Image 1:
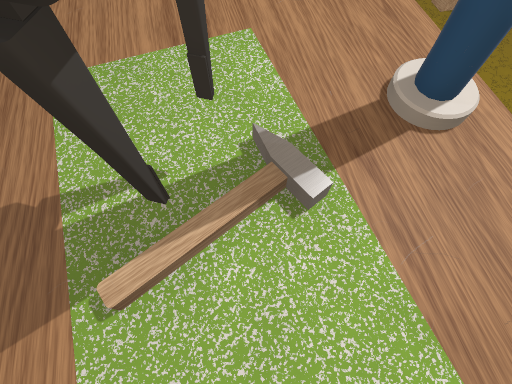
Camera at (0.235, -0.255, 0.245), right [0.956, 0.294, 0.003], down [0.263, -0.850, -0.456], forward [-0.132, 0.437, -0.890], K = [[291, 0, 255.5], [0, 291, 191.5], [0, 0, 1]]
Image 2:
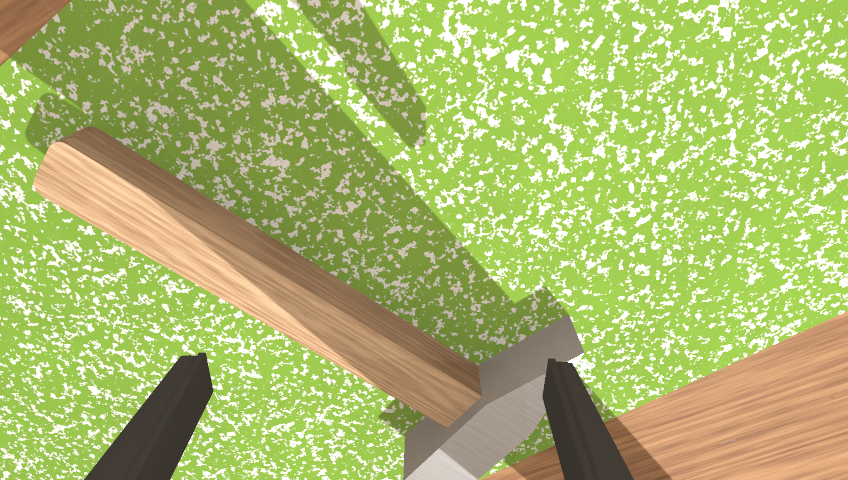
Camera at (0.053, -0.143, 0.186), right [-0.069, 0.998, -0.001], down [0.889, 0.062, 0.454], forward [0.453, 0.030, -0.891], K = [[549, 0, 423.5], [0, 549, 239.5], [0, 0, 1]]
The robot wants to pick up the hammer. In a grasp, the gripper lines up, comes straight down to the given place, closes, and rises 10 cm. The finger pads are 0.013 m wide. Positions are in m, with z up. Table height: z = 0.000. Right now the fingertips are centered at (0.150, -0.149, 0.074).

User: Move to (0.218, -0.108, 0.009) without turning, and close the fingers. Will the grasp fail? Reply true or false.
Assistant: false

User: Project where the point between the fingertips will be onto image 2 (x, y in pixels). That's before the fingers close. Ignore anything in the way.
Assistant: (480, 401)

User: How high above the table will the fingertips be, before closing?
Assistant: 0.009 m
